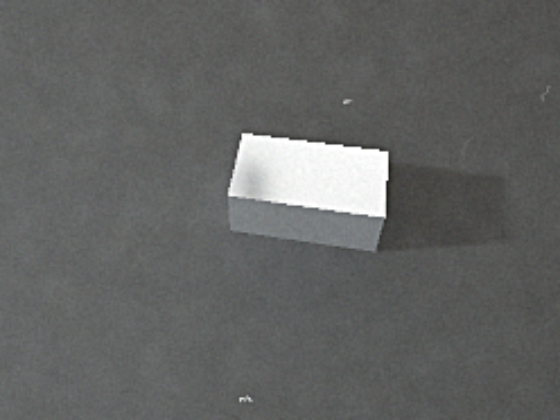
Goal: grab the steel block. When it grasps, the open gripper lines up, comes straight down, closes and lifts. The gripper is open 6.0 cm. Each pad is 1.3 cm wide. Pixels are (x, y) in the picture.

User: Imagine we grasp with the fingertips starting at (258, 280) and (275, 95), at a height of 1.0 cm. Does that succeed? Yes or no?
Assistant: Yes
